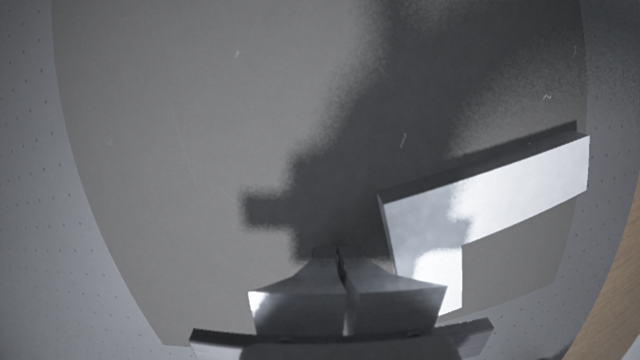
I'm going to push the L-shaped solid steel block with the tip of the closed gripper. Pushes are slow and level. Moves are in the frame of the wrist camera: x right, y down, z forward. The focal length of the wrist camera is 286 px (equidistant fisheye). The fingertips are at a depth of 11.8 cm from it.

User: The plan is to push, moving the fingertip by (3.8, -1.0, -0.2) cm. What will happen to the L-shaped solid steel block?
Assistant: It slides along with almost no turn.

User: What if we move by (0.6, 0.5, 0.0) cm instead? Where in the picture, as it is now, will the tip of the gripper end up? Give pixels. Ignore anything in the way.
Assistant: (350, 273)

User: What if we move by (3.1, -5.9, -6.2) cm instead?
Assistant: (482, 78)
